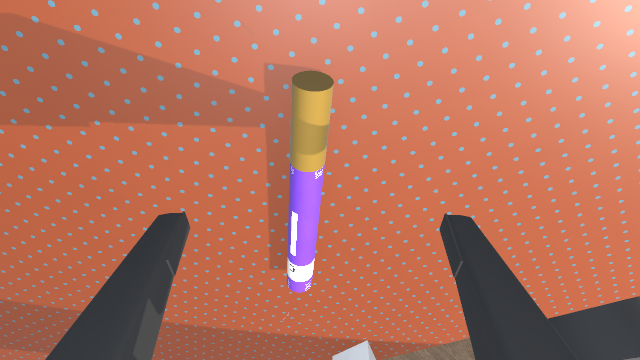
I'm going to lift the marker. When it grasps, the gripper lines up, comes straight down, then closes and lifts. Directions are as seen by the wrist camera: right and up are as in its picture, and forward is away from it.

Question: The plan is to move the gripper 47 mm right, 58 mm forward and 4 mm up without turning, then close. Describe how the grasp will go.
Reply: A finger hits the marker on the way in.

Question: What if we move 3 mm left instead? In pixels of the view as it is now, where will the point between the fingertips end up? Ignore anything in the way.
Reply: [306, 220]

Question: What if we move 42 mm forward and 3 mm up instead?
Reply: [316, 205]

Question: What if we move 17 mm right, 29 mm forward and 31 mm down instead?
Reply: [356, 285]
